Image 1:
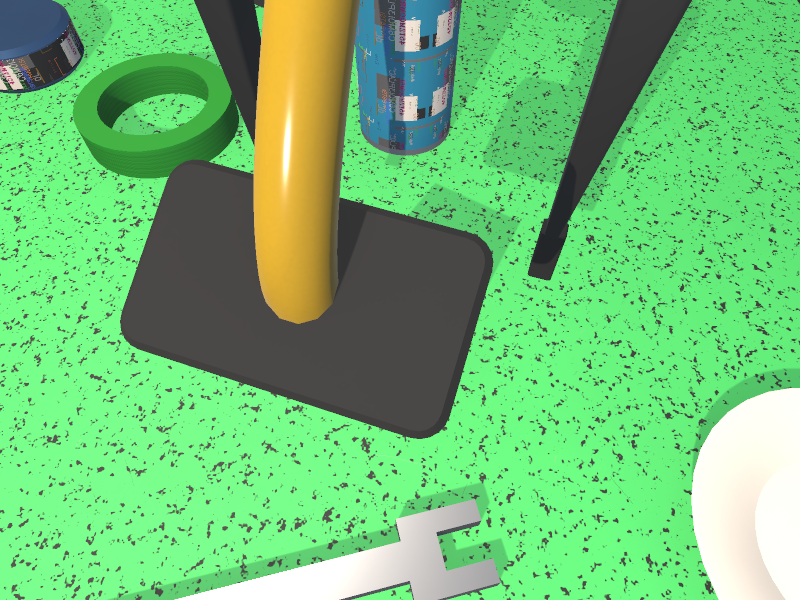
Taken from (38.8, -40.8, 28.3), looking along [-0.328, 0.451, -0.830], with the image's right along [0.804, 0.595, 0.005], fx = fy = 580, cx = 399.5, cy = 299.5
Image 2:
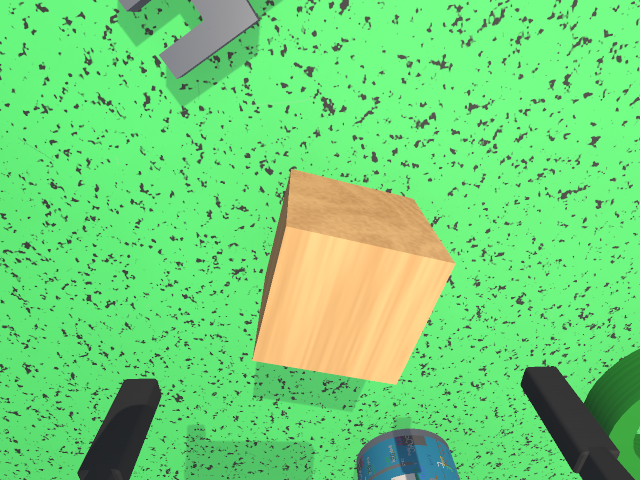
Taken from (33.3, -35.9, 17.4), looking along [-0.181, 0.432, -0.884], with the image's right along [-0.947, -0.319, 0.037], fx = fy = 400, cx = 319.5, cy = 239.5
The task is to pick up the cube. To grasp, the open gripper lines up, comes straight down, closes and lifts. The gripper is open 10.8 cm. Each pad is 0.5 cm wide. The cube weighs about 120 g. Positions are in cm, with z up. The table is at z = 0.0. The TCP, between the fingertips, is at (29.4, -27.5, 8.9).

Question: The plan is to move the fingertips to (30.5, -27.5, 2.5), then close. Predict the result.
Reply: It's held firmly, and lifts cleanly.

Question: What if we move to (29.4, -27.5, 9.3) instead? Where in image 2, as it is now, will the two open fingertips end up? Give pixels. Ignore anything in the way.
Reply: (155, 398) and (528, 386)

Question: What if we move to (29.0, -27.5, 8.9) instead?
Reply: (173, 389) and (532, 378)

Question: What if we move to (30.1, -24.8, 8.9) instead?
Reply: (124, 439) and (459, 427)
